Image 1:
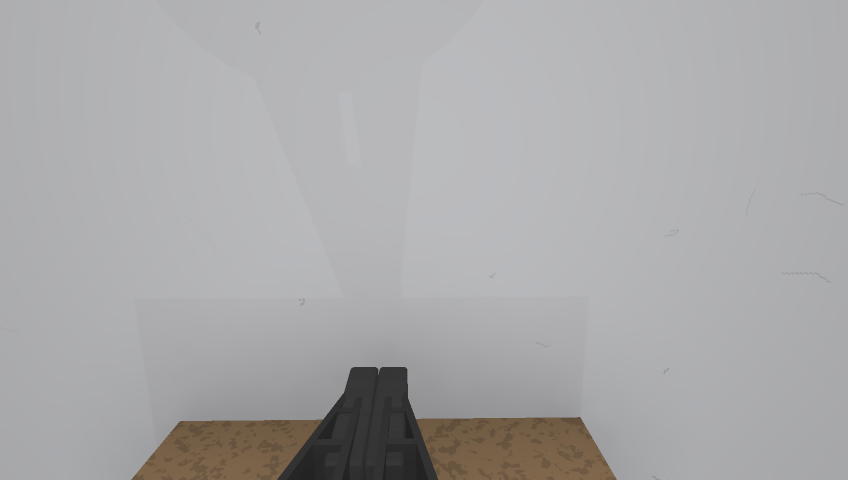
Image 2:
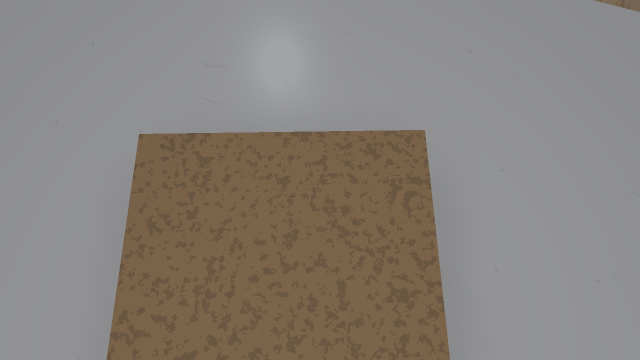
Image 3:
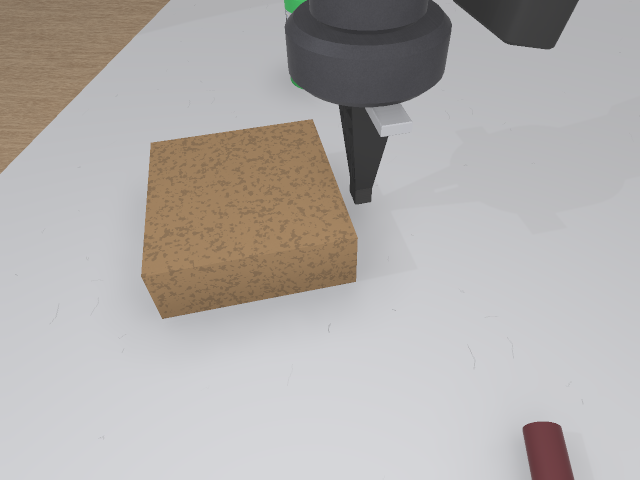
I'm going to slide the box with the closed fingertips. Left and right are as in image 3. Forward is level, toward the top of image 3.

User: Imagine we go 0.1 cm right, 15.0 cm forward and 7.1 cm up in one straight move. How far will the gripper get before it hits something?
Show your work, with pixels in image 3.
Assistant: Path of the gripper's tip: (360, 196) to (352, 0)
Height above the table: 1.2 cm to 8.3 cm
Nothing is in the way.
Answer: All the way
